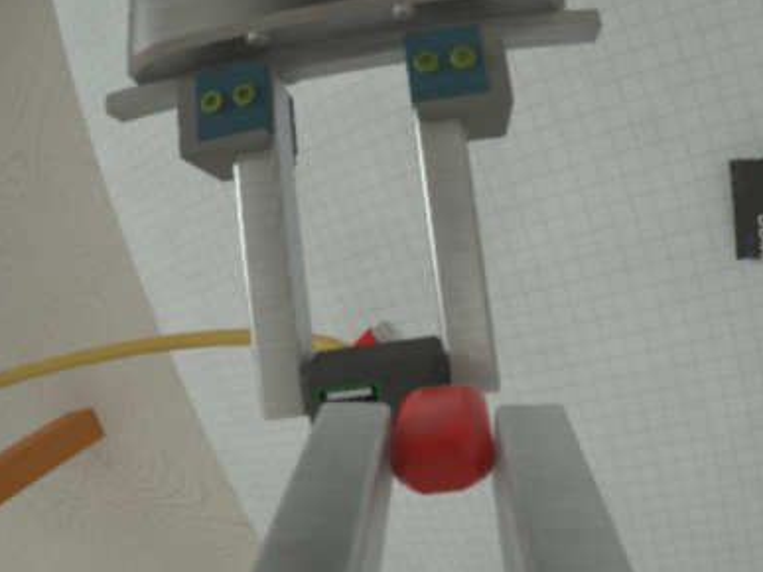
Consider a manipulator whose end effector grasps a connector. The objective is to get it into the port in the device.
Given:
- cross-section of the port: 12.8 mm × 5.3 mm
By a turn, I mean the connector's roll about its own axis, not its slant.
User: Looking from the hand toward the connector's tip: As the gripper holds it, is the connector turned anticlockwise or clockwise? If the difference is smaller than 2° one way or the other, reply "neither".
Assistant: anticlockwise
